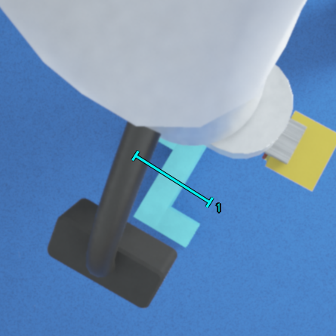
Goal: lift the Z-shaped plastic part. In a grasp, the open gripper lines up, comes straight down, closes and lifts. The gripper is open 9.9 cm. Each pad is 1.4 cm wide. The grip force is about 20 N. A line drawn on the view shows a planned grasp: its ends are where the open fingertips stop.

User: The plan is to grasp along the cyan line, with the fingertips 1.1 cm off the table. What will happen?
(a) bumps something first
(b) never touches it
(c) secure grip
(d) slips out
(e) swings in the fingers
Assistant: c
